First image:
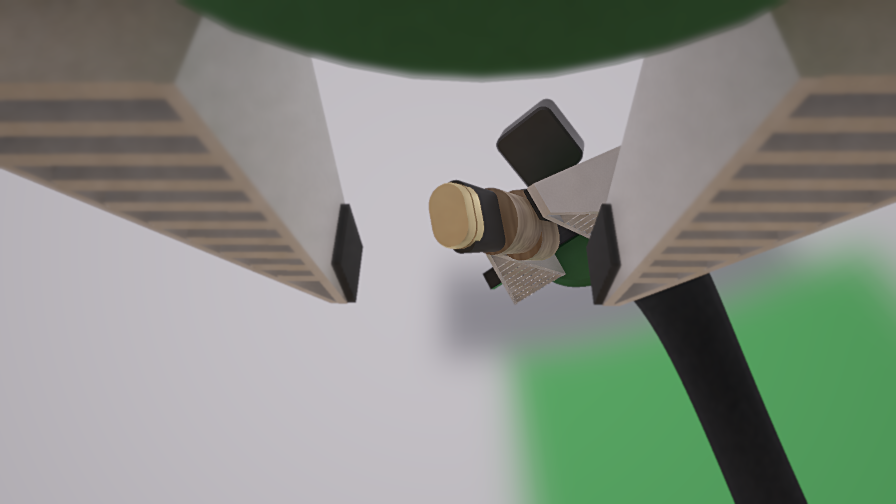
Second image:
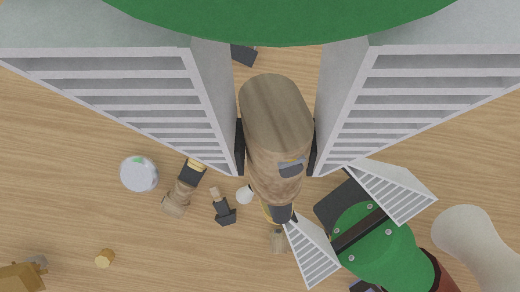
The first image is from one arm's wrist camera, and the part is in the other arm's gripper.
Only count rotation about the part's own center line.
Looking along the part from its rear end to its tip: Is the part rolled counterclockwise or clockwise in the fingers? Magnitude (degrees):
18.9 deg counterclockwise

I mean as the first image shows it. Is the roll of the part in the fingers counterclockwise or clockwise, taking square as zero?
clockwise

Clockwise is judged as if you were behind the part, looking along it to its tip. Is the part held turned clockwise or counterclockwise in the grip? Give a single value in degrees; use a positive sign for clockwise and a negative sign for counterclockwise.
-18.9
